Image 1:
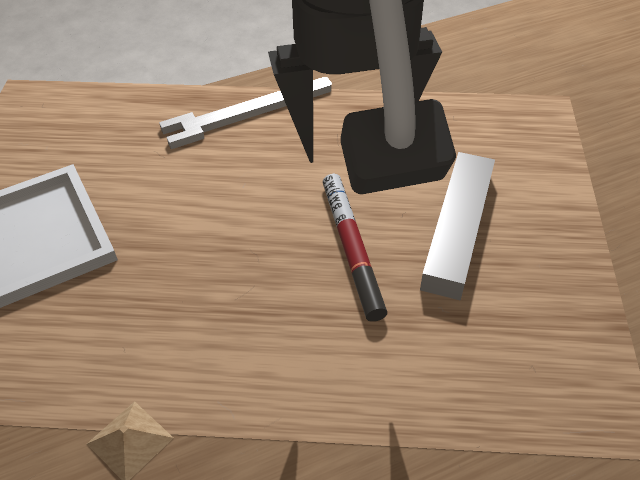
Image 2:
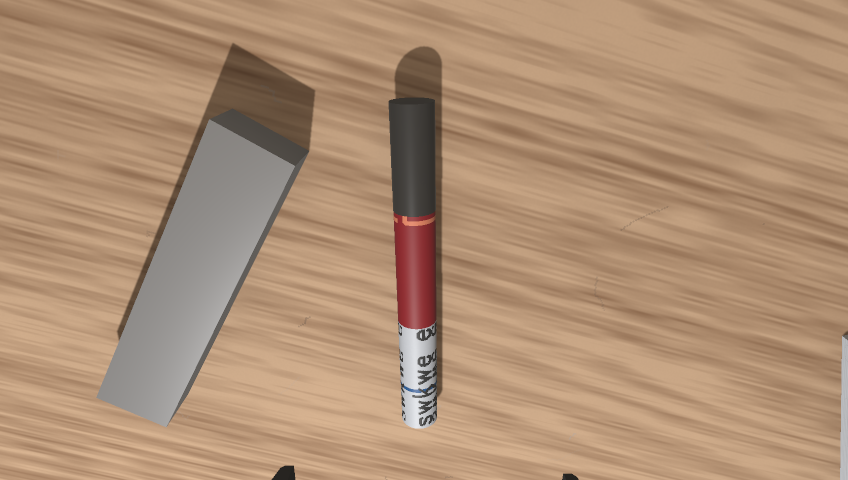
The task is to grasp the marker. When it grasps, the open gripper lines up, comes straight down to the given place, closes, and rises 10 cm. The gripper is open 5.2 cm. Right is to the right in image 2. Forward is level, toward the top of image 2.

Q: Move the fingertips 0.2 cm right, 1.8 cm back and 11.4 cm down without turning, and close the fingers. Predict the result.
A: It's held firmly, and lifts cleanly.

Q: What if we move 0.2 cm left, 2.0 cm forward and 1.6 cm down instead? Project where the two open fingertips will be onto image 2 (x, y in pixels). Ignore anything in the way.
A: (295, 342) and (546, 348)

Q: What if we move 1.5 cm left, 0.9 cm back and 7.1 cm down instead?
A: (305, 316) and (463, 320)

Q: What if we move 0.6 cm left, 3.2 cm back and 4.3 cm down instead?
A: (323, 433) and (498, 438)

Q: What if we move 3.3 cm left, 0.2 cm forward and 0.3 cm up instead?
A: (119, 471) and (391, 479)
